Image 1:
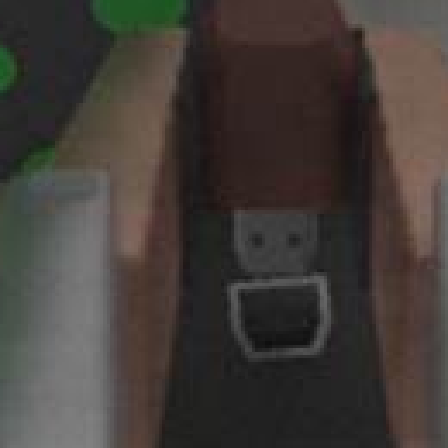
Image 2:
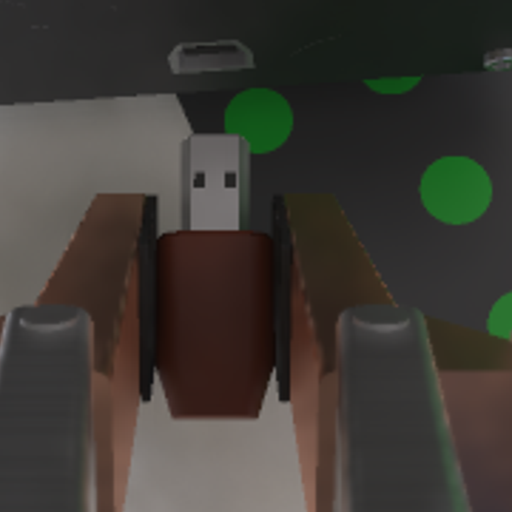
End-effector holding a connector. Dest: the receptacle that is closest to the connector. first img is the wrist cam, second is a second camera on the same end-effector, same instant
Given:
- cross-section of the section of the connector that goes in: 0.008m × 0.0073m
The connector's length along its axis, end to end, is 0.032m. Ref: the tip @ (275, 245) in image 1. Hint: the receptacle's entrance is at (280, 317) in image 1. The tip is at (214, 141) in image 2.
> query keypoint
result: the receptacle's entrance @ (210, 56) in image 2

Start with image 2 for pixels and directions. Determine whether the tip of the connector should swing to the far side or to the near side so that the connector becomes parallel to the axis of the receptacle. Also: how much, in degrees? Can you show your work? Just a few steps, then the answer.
If it were straight, the connector would be seen about 73° from end-on
It's seen about 73° from end-on
Its rear end leans 73 - 73 = 0°
Answer: 0°
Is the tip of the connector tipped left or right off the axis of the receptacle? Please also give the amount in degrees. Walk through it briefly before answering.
Tip at (214, 141)
30 mm back along its center line: (214, 395)
If it were straight, that would be at (227, 395)
The difference has a component of 12.2 px left
At about 8.83 px/mm, that's 12.2 / 8.83 = 1.4 mm
Its rear end leans asin(1.4 / 30) = 3° that way, so its tip points right
Answer: 3° right
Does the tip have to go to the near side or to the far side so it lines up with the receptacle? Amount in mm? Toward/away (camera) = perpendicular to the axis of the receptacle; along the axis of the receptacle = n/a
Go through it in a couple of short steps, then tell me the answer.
Image 2: tip at (214, 141), receptacle at (210, 56)
Image 1: tip at (275, 245), receptacle at (280, 317)
Let g be the gap along the axis, d the offset away from image 2's camera, and s the offset to the right in image 2
s ≈ 0.0 mm
In image 2 it looks 10.1 mm out along the axis: 0.93 g + 0.36 d = 10.1
In image 1 it looks 7.0 mm out along the axis: 0.56 g + 0.83 d + 0.04 s = 7.0
Solving: g = 10.3 mm, d = 1.5 mm
Answer: 1.5 mm to the near side
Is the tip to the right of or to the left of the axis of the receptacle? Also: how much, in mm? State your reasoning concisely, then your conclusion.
Tip at (214, 141), receptacle at (210, 56)
Gap along the axis ≈ 10.2 mm
Pushed straight in, it lands at (211, 61)
Its miss has a component of 0.4 px right
Scale that way ≈ 8.27 px/mm
Offset = 0.4 / 8.27 = 0.0 mm
Answer: 0.0 mm
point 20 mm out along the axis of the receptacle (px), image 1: (271, 195)
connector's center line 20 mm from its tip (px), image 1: (275, 109)
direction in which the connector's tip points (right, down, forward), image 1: [0.00, 0.70, 0.71]
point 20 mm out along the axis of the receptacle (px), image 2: (218, 218)
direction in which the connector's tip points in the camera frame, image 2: [0.00, -0.97, 0.24]
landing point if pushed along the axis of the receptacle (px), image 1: (280, 304)
